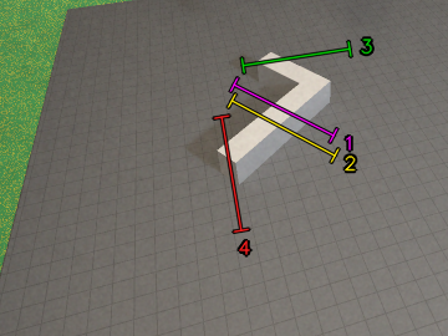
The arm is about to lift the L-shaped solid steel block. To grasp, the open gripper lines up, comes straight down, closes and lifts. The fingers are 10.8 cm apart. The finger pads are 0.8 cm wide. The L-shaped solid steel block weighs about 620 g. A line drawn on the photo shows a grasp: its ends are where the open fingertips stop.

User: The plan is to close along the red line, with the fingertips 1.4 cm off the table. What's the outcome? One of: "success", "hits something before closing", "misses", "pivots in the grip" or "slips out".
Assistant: slips out
